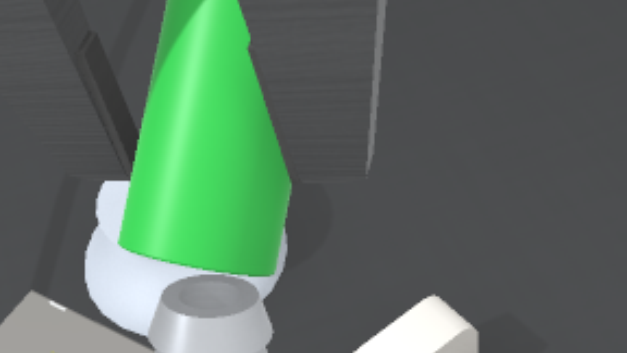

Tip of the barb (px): (210, 295)
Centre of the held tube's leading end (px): (196, 259)
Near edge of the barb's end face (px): (210, 317)
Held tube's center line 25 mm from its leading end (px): (237, 49)
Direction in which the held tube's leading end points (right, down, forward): [-0.19, 0.98, -0.11]
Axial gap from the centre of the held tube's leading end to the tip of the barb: 4.7 mm
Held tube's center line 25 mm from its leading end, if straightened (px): (193, 50)
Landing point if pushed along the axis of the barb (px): (196, 297)
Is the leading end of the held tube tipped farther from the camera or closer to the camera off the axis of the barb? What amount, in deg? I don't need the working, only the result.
Closer, 18°
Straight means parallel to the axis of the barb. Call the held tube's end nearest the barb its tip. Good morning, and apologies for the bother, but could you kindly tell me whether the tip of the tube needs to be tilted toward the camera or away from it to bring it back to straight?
Away
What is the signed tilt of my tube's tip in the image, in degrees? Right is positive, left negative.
-12°
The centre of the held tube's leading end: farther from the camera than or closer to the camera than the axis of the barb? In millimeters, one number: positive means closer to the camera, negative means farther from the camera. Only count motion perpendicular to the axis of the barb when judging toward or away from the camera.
0.4
